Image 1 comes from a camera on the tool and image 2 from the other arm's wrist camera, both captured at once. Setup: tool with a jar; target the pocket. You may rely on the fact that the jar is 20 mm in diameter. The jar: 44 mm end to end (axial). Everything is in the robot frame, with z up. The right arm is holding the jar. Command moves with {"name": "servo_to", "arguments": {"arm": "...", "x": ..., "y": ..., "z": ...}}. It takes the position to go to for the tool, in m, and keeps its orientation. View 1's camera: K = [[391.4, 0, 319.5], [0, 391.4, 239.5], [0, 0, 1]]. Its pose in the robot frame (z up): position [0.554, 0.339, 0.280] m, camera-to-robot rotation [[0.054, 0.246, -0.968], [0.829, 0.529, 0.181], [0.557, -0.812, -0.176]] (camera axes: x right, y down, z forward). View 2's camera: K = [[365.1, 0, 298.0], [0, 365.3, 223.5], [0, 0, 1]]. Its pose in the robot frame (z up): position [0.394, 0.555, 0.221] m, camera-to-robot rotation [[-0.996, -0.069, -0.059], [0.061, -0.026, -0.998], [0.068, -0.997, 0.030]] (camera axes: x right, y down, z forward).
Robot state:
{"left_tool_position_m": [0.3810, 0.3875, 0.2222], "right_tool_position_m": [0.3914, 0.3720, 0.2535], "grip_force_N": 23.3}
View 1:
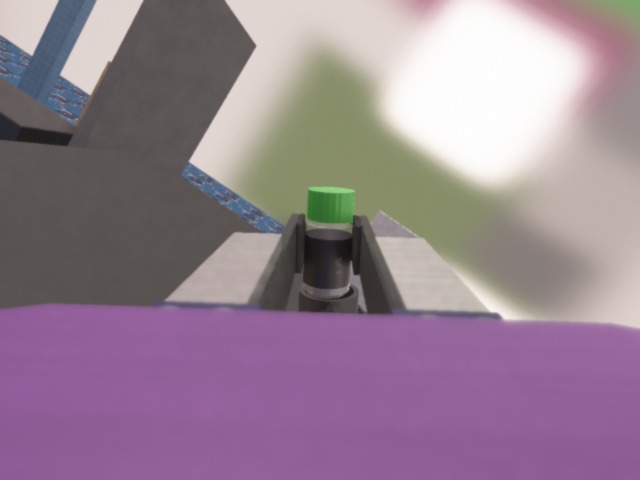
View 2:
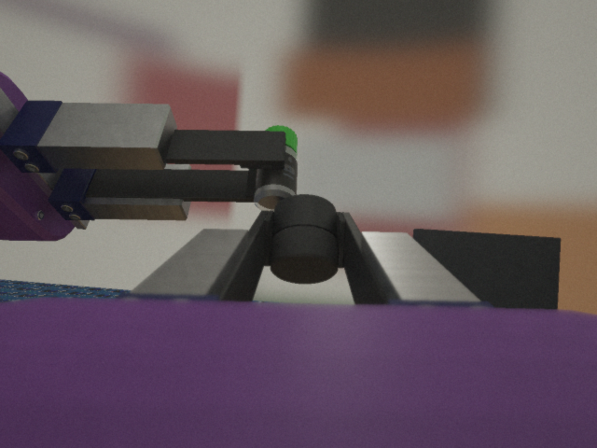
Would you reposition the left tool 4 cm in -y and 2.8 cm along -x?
{"name": "servo_to", "arguments": {"arm": "left", "x": 0.3530, "y": 0.3475, "z": 0.2222}}
